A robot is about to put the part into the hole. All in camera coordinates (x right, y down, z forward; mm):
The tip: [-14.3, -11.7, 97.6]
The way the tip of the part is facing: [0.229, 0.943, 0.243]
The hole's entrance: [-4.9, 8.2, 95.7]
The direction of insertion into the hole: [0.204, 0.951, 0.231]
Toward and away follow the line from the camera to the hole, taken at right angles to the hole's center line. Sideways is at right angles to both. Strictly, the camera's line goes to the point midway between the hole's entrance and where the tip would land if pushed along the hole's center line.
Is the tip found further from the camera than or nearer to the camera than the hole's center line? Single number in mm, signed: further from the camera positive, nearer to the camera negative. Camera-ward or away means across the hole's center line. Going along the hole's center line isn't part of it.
7.2

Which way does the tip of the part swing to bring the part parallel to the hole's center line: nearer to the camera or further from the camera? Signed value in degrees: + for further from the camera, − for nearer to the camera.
-0.5

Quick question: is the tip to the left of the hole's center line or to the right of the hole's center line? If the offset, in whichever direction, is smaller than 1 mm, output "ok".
Left

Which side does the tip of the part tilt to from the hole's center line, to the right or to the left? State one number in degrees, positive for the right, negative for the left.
1.5
